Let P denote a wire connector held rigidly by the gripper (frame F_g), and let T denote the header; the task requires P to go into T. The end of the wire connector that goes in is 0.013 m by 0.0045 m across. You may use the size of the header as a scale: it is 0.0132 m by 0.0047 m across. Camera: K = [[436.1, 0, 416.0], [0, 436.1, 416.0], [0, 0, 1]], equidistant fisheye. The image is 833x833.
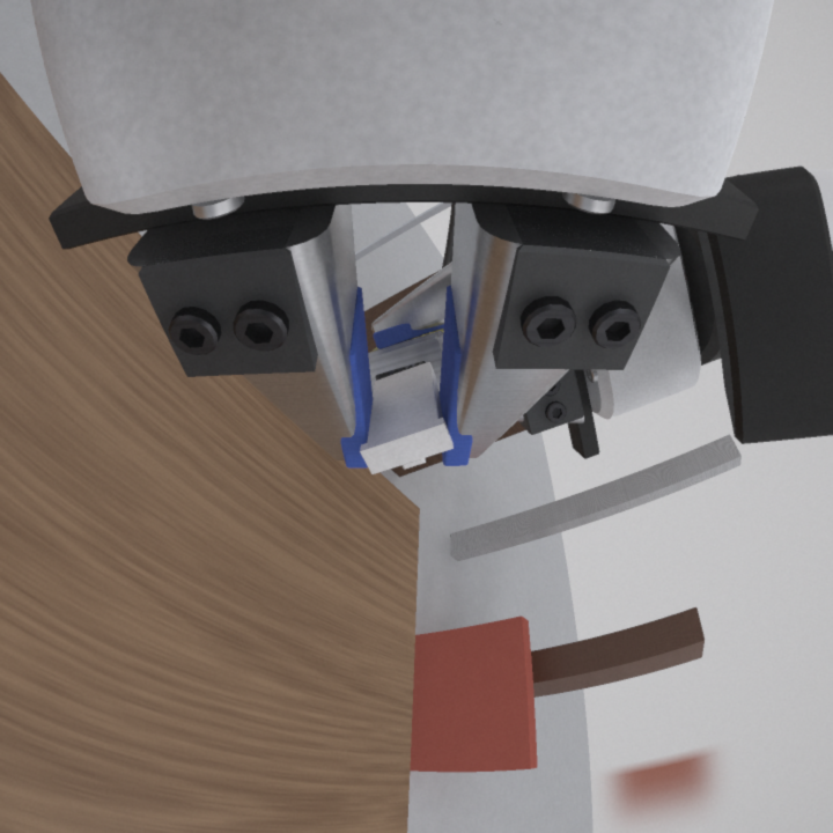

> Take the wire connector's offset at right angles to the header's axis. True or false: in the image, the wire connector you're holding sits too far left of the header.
False
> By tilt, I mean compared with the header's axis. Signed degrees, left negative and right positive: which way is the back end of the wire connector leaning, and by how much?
+11°
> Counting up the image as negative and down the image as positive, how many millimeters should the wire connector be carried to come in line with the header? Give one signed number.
+2.0 mm
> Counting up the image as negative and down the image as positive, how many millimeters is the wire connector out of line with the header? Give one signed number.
-2.0 mm
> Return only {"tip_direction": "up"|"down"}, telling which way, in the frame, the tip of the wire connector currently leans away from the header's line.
{"tip_direction": "up"}
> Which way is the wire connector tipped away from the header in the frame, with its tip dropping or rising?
rising
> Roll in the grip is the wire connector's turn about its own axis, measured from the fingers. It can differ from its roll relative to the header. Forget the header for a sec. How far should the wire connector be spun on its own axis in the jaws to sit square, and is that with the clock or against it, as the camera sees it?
20 degrees with the clock
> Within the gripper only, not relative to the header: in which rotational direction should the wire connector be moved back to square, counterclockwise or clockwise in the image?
Clockwise
